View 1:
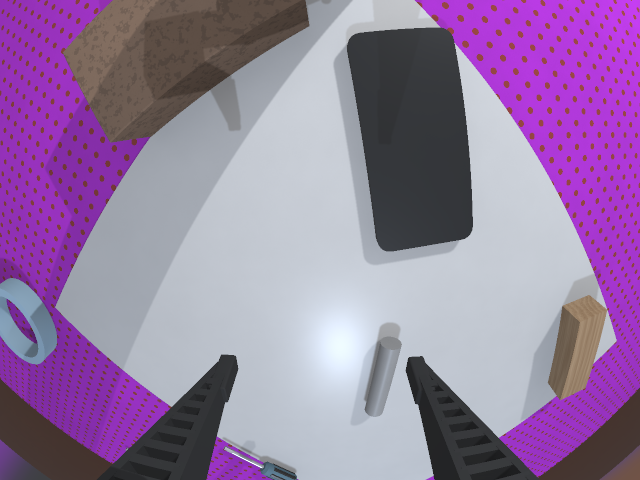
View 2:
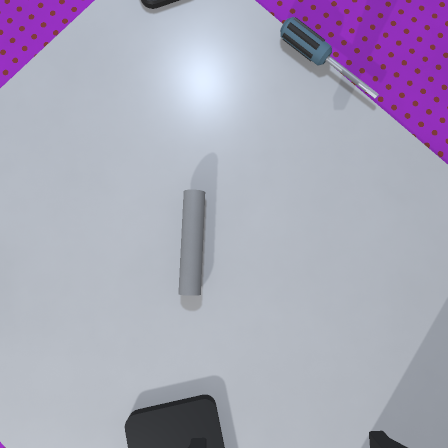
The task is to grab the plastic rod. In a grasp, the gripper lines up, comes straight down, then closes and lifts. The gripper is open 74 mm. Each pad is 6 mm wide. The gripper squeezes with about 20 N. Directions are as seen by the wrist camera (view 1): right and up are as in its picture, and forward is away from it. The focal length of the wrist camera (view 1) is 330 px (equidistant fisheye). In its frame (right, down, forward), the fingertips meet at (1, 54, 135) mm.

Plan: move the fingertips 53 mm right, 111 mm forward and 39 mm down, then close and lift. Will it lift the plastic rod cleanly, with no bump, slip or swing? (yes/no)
yes
